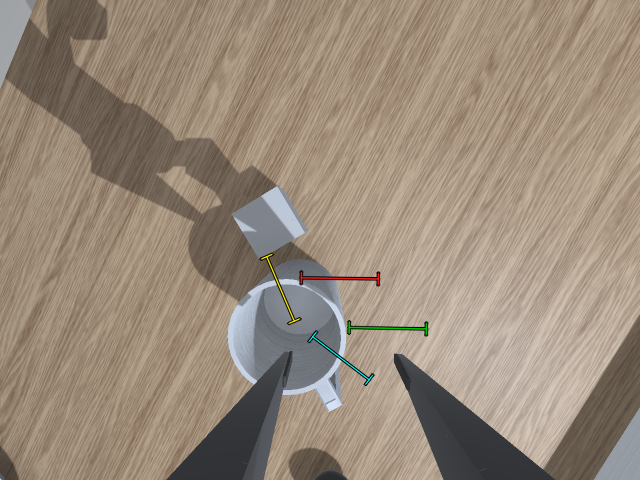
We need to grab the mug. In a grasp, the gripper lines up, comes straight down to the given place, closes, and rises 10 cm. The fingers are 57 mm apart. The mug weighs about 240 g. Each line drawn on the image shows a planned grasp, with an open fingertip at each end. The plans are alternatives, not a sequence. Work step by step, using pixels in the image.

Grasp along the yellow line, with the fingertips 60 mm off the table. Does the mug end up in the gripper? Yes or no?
Open fingertips: (266, 256) and (294, 321)
Way in: clear.
The fingers overlap it by 39 mm from their tips.
Width at the pads: 2 mm
Once gripped, the pads press on it head-on.
Weight: about 240 g
Center of mass: (299, 317), 44 mm horizontally from the middle of where it's gripped
The pads can hold that.
Answer: Yes

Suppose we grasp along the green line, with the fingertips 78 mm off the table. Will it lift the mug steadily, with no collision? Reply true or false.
Open fingertips: (349, 327) and (426, 328)
Way in: a finger hits the mug at (346, 338).
Answer: false

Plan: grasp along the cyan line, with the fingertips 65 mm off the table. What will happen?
Open fingertips: (312, 336) and (369, 379)
Way in: clear.
The fingers overlap it by 35 mm from their tips.
Width at the pads: 3 mm
Once gripped, the pads press on it head-on.
Weight: about 240 g
Center of mass: (299, 317), 33 mm horizontally from the middle of where it's gripped
The pads can hold that.
Answer: It's held firmly, and lifts cleanly.
